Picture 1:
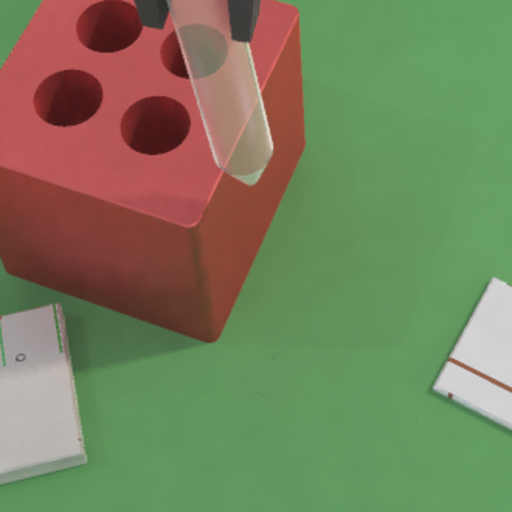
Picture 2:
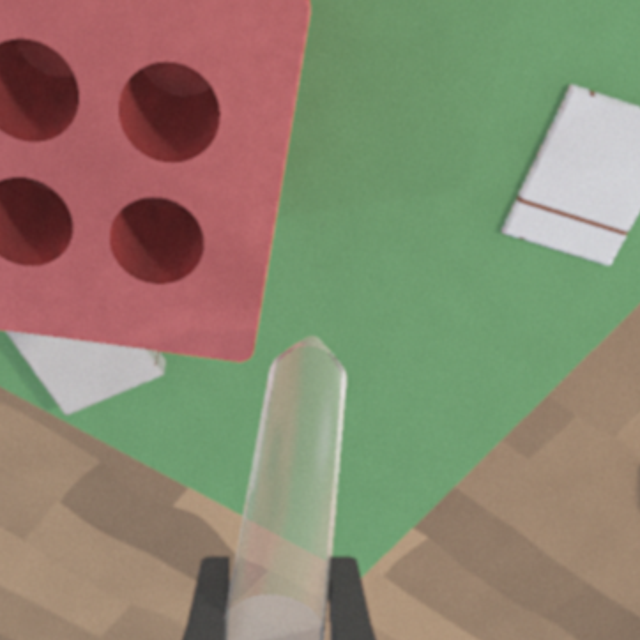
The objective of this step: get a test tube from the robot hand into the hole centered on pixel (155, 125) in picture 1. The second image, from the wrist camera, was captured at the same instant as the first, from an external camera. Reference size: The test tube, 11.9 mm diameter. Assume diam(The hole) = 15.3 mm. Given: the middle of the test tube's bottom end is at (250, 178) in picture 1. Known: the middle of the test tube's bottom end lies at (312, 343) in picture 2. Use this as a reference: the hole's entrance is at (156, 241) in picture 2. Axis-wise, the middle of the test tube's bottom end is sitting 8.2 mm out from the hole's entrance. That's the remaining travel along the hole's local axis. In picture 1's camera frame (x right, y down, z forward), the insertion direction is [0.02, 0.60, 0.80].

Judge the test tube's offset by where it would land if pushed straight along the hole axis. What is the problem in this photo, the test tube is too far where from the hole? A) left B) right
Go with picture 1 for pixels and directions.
B
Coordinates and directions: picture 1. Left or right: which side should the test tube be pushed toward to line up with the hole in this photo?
left
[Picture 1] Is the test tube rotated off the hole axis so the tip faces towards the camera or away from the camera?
Towards
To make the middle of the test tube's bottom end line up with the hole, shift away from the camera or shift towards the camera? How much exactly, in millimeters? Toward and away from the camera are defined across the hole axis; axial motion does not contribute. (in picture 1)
22.3 mm away
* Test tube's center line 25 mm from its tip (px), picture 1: (231, 108)
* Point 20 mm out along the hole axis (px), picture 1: (144, 71)
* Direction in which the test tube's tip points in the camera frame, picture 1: [0.11, 0.61, 0.79]
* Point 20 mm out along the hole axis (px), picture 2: (145, 302)
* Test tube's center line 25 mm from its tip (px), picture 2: (300, 432)
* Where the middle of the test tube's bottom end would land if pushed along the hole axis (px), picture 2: (310, 318)
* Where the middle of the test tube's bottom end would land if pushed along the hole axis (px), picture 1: (253, 199)
